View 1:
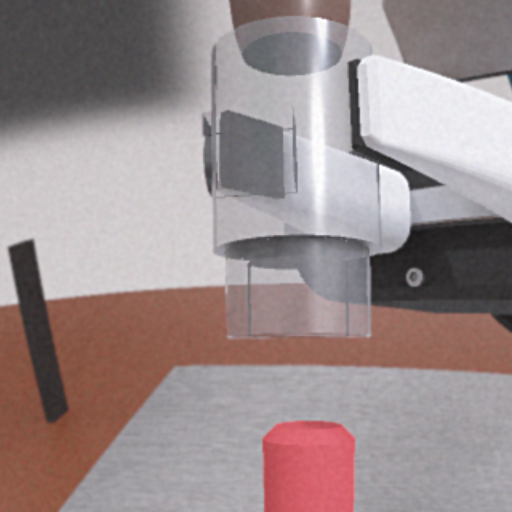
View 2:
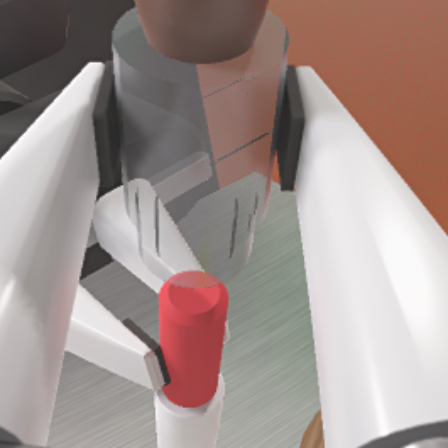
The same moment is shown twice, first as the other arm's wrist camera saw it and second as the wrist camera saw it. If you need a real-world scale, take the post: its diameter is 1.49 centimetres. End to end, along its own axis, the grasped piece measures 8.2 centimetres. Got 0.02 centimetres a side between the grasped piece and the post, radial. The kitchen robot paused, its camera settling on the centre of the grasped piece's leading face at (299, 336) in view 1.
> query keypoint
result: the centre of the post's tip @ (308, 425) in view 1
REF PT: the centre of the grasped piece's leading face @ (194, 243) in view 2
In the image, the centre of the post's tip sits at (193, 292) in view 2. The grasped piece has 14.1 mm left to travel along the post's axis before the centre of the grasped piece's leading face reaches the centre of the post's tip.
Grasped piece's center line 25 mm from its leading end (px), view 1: (295, 180)
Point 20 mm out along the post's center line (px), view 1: (307, 299)
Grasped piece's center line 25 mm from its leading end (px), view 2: (198, 150)
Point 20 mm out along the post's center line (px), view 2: (196, 233)
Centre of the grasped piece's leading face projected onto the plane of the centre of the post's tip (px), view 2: (193, 284)
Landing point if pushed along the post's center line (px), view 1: (300, 426)
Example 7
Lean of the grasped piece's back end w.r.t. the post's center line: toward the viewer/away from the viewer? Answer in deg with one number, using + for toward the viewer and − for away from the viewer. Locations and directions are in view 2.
0.0
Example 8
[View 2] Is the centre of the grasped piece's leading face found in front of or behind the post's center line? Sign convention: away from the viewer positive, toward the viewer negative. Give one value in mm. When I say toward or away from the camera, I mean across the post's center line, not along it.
2.2
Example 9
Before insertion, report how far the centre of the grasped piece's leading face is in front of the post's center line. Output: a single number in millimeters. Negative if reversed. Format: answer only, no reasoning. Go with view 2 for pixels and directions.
-2.2
